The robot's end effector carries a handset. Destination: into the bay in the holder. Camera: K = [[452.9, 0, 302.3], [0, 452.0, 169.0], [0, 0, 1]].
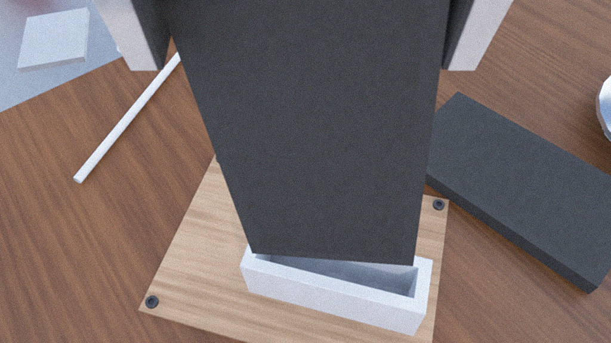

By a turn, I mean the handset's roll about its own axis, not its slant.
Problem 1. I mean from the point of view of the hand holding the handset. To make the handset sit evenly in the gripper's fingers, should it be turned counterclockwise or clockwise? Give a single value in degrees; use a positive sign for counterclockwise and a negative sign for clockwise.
9
